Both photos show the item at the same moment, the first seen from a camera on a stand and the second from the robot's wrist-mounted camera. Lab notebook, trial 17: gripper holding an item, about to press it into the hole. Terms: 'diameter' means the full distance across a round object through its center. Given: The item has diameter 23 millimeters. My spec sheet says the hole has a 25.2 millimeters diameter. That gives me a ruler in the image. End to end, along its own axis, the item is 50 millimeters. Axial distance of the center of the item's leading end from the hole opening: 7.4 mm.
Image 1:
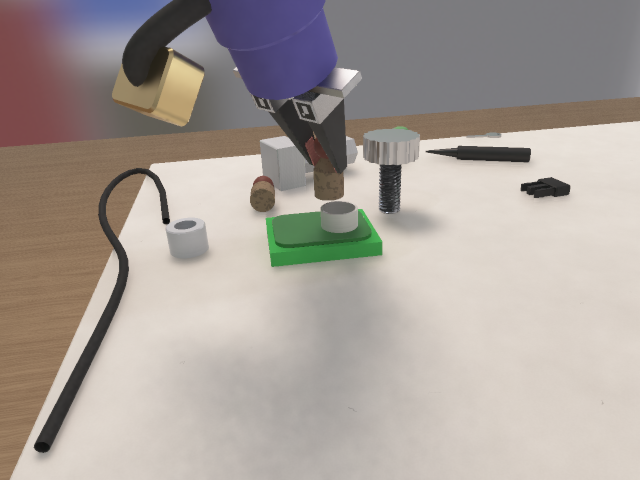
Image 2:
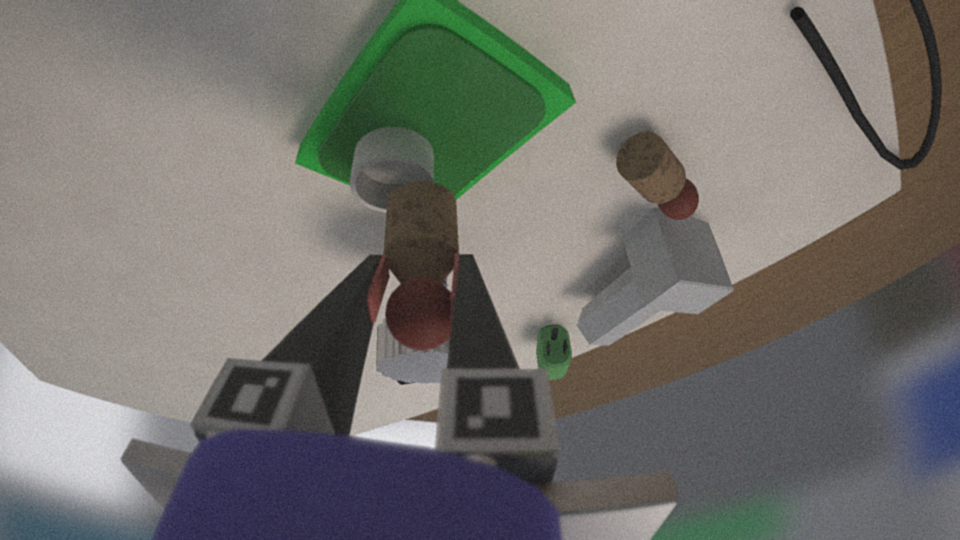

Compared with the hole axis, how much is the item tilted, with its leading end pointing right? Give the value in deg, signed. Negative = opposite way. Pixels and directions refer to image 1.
0

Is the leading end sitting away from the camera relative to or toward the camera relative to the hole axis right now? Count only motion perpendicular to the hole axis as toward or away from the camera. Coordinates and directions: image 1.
away

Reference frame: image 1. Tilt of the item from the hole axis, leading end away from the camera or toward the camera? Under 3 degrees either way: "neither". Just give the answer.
neither

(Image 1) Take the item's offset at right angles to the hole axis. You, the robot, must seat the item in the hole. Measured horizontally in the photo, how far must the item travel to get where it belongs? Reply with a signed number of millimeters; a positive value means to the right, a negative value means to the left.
+7.3 mm
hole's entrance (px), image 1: [339, 207]
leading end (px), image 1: [329, 195]
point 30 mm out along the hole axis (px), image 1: [338, 170]
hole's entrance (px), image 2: [391, 186]
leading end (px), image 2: [421, 203]
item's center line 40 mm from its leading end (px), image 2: [421, 314]
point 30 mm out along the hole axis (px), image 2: [386, 262]
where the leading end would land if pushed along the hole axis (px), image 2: [422, 186]
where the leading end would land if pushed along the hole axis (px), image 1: [329, 204]
